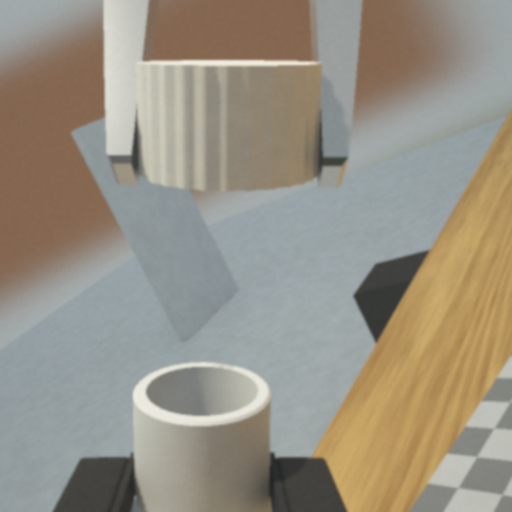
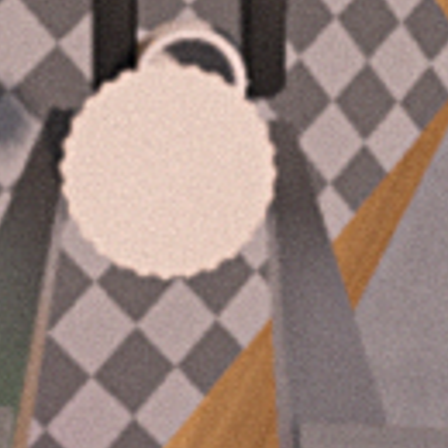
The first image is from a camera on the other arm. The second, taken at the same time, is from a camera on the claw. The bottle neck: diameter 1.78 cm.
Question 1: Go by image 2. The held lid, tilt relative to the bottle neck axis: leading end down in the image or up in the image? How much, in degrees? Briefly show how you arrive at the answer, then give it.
Leading end at (168, 169)
10 mm back along its center line: (168, 169)
If it were straight, that would be at (168, 176)
The difference has a component of 6.3 px up in the image
At about 8.21 px/mm, that's 6.3 / 8.21 = 0.8 mm
Its rear end leans asin(0.8 / 10) = 5° that way, so its leading end points down in the image
=> Down, 5°

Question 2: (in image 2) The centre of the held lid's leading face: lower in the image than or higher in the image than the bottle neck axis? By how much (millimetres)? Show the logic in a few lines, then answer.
Leading end at (168, 169), bottle neck at (190, 82)
Gap along the axis ≈ 27.0 mm
Pushed straight on, it lands at (168, 156)
Its miss has a component of 73.4 px down in the image
Scale that way ≈ 6.24 px/mm
Offset = 73.4 / 6.24 = 11.8 mm
=> Lower, 11.8 mm

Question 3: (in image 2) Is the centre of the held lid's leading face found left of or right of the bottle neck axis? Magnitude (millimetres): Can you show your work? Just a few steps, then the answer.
Leading end at (168, 169), bottle neck at (190, 82)
Gap along the axis ≈ 27.0 mm
Pushed straight on, it lands at (168, 156)
Its miss has a component of 22.0 px left
Scale that way ≈ 6.24 px/mm
Offset = 22.0 / 6.24 = 3.5 mm
=> Left, 3.5 mm
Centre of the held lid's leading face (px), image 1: (228, 172)
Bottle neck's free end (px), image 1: (202, 389)
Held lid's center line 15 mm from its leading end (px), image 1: (228, 63)
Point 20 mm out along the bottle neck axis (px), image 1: (201, 238)
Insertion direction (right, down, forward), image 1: [0.00, 0.99, 0.16]
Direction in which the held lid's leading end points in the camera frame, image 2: [-0.02, 0.07, 1.00]
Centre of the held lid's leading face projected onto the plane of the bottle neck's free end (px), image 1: (227, 353)
